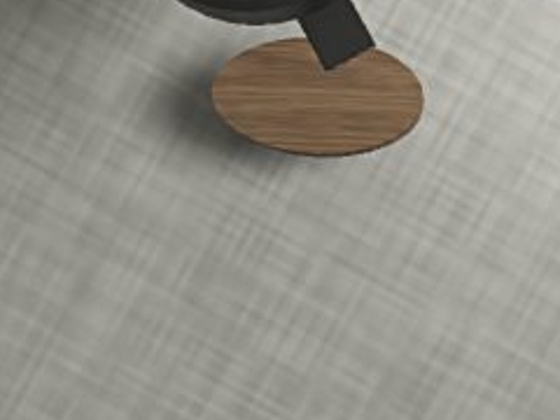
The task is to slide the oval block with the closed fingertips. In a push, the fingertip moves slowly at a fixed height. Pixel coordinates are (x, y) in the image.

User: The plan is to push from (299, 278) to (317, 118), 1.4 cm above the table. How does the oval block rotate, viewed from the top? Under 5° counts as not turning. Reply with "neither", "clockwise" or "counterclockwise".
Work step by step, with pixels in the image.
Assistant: In the image, it goes mostly up.
The center of mass is at (319, 98).
The push's line passes through the center of mass.
Pushing up, through the center of mass, slides it with almost no turn.
Answer: neither
